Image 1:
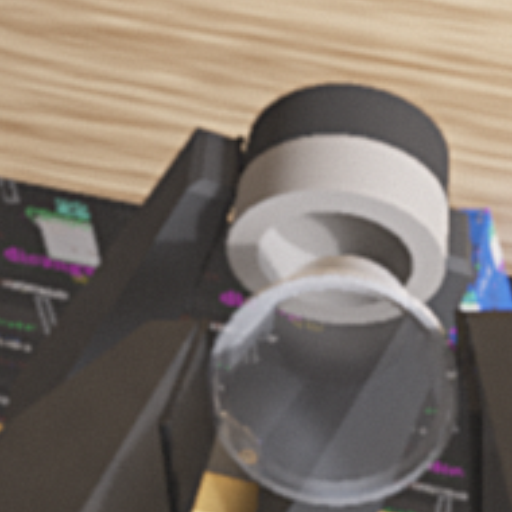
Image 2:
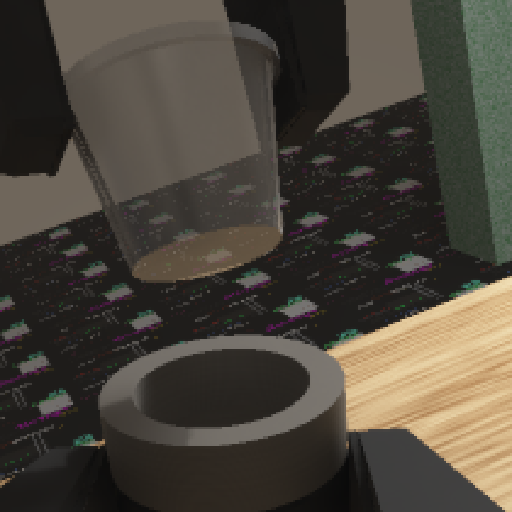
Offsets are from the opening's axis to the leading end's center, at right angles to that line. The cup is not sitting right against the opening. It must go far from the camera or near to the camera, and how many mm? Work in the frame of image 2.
Near to the camera, by 7.4 mm.
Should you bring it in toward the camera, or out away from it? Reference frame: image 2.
In toward the camera
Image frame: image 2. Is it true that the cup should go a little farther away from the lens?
No
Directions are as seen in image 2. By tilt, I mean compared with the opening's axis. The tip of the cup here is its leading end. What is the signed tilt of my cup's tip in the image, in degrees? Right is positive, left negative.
7.4°
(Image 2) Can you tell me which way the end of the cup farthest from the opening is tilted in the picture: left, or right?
Left
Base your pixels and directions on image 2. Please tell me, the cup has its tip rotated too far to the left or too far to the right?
Too far to the right.
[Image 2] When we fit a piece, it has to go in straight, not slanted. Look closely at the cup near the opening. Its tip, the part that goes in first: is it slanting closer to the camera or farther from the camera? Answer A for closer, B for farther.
A
